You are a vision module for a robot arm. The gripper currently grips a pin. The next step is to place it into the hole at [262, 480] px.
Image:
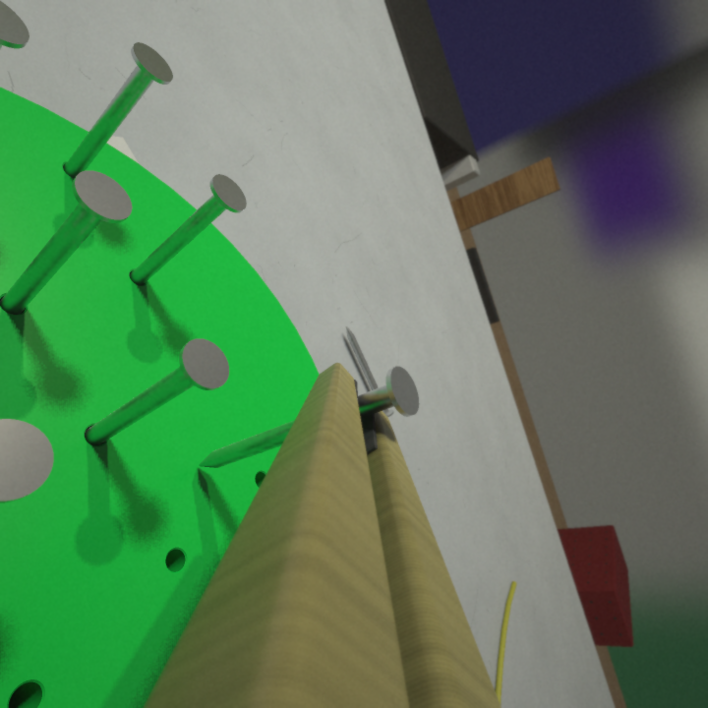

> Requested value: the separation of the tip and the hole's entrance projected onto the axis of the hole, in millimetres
1.3 mm
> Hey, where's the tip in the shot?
(200, 465)
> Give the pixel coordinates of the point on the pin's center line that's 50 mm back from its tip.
(359, 407)
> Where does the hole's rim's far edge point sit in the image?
(268, 477)
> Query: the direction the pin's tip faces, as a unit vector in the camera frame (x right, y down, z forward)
[-0.78, 0.35, 0.52]
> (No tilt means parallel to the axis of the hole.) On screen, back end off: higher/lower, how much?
Lower, 3°
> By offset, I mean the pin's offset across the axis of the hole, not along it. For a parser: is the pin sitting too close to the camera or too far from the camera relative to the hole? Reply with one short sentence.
It is too close to the camera.
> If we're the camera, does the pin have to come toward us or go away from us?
away from us
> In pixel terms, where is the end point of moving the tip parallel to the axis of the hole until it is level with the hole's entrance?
(197, 466)
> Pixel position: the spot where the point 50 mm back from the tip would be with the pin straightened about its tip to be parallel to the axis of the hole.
(353, 393)
